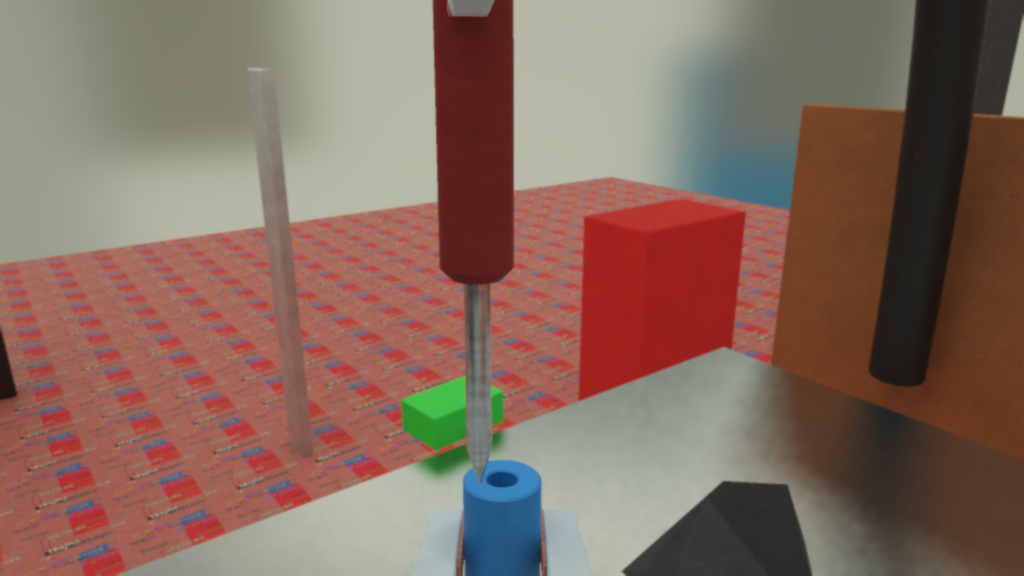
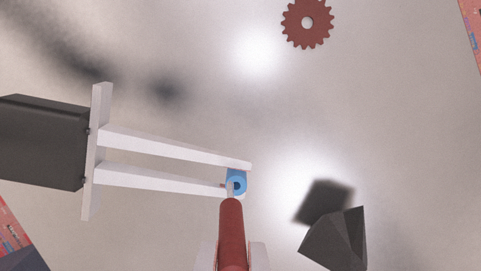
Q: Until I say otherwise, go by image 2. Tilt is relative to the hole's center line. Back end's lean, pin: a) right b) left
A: a

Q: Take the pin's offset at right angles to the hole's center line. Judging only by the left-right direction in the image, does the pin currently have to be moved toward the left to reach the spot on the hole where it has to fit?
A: No

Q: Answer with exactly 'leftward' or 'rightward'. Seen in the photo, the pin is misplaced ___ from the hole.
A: leftward

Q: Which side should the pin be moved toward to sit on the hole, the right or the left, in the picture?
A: right

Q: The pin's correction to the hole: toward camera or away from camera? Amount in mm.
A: Away from camera, 4.6 mm.

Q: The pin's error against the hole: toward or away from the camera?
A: Toward

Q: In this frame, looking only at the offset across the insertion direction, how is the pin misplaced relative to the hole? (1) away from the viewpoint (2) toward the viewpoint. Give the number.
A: 2
